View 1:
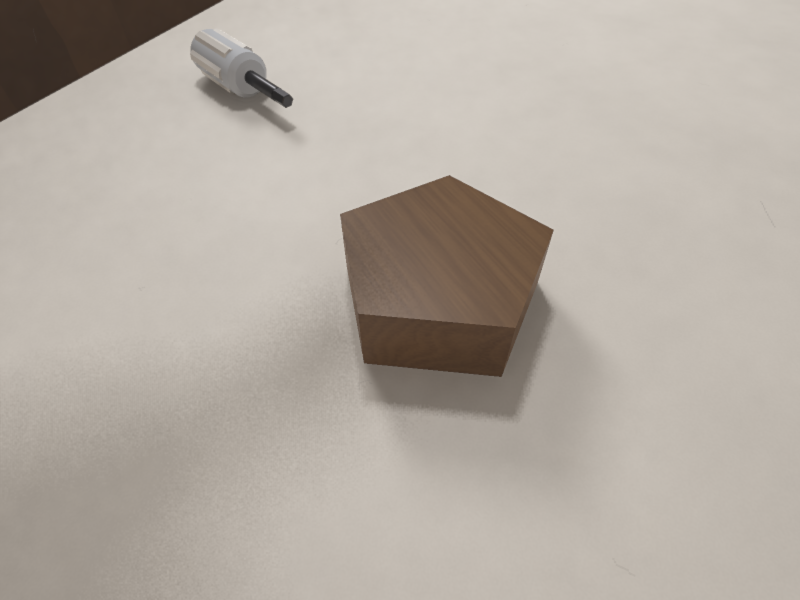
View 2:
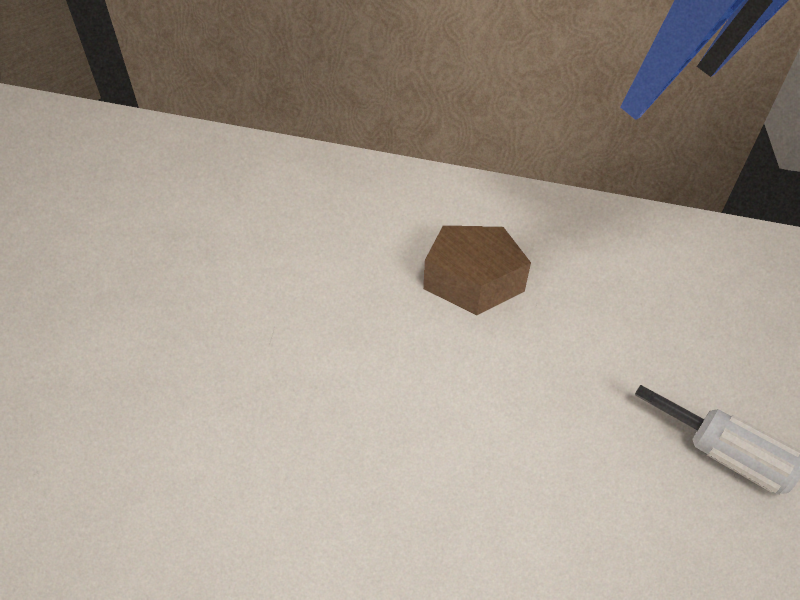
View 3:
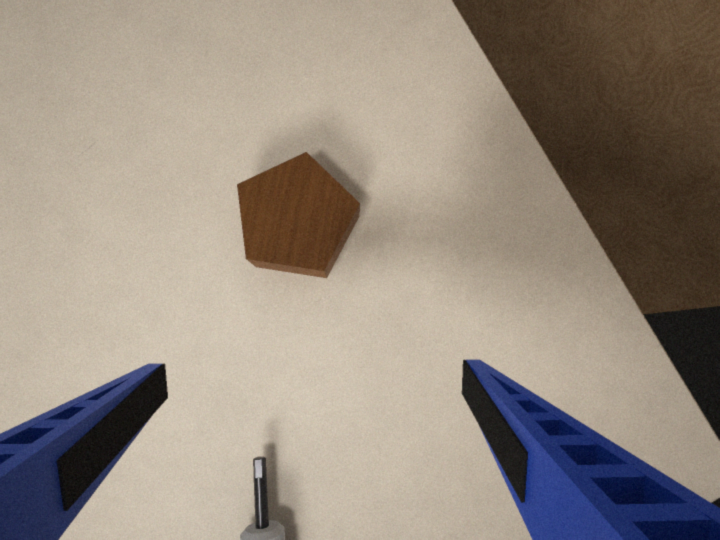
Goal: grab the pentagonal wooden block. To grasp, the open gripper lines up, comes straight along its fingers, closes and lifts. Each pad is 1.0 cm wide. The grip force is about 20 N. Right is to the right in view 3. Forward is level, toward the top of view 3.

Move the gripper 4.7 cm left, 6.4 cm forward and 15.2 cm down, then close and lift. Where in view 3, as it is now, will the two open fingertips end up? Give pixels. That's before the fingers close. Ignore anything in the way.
[200, 257] and [324, 255]

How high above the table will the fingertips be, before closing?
1.2 cm

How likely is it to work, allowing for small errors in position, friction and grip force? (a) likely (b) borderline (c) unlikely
c

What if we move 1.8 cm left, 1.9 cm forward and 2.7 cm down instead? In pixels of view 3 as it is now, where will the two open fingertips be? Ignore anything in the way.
[150, 314] and [385, 312]

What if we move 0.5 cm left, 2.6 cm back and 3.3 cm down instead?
[188, 454] and [426, 450]

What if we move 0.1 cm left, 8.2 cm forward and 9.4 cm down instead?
[254, 199] and [408, 198]

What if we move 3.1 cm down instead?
[206, 373] and [439, 370]

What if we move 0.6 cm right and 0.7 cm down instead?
[198, 378] and [477, 375]

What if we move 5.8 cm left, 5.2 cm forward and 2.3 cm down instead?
[33, 215] and [268, 214]

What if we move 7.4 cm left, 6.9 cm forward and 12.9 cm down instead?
[141, 239] and [276, 238]

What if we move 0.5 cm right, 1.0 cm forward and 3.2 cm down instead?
[223, 342] and [451, 339]
